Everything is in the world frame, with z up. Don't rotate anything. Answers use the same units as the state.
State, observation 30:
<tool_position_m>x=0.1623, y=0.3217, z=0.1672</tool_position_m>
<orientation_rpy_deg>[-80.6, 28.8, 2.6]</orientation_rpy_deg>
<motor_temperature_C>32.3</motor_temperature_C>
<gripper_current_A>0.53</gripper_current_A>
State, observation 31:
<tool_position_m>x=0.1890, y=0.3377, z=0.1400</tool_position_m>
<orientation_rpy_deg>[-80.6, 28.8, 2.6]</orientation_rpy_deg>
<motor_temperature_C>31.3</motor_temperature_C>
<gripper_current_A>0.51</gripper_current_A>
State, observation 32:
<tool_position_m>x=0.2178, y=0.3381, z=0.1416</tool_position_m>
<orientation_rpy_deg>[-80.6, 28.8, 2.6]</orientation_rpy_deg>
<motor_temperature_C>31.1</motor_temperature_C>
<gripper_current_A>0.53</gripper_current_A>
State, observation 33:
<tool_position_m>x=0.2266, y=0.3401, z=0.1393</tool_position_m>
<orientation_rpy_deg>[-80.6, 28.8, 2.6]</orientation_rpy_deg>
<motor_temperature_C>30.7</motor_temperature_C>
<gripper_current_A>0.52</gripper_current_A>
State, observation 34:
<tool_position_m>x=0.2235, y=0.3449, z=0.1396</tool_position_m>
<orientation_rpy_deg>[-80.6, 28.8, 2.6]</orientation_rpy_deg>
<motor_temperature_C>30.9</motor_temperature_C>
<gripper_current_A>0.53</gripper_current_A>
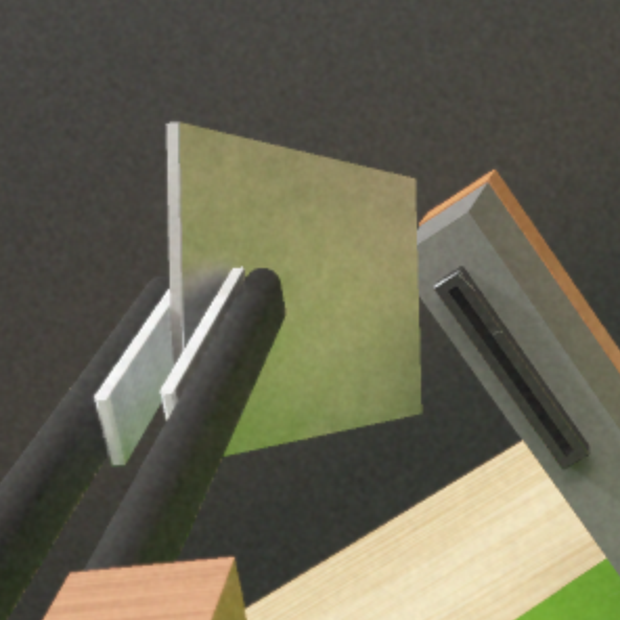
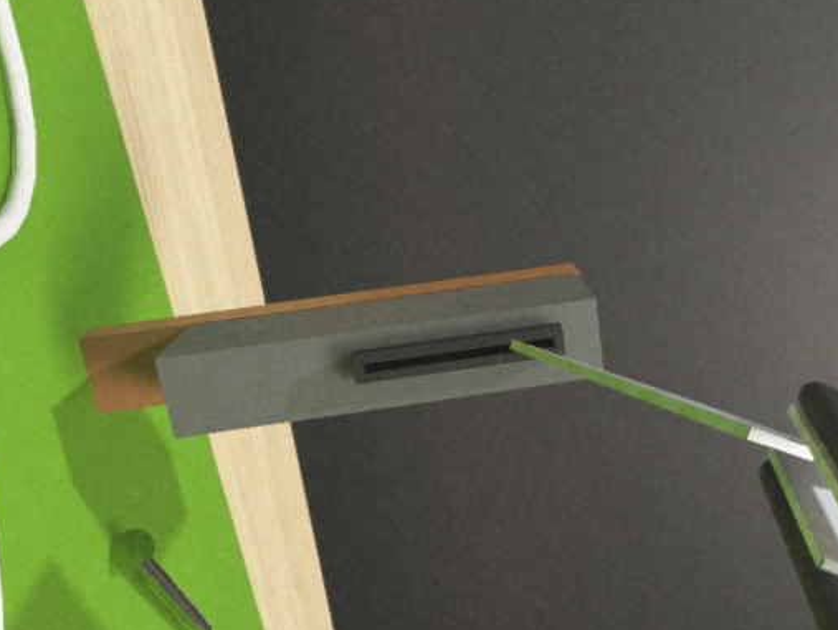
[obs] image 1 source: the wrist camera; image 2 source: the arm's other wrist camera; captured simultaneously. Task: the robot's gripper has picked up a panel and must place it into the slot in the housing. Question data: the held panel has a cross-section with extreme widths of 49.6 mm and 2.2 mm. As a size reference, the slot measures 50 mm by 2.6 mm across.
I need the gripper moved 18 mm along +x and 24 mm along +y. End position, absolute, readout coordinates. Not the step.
x=0.2415, y=0.3689, z=0.1396

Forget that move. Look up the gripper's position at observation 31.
x=0.1890, y=0.3377, z=0.1400

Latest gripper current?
0.53 A

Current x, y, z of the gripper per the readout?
x=0.2235, y=0.3449, z=0.1396
